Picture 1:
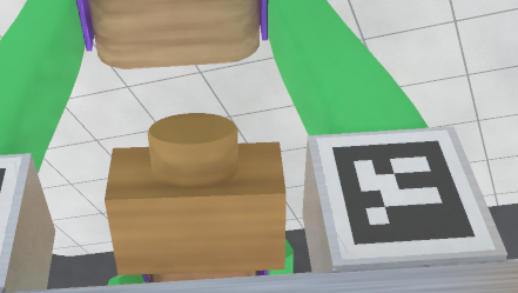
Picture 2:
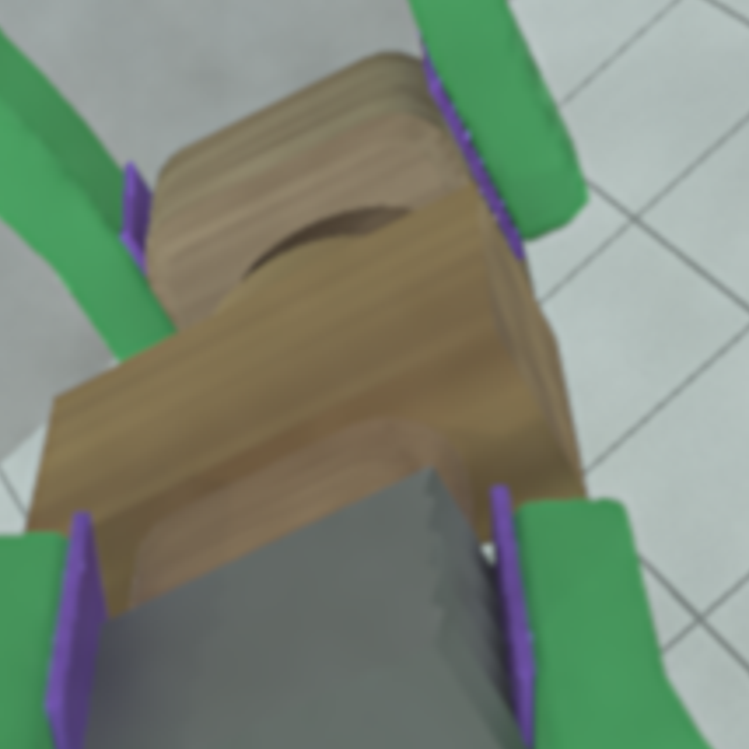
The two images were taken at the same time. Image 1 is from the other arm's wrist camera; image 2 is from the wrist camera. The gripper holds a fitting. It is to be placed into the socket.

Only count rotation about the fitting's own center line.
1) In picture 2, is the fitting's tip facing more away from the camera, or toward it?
Away

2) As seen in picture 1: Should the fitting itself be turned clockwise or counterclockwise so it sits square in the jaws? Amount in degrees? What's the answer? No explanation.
25° counterclockwise
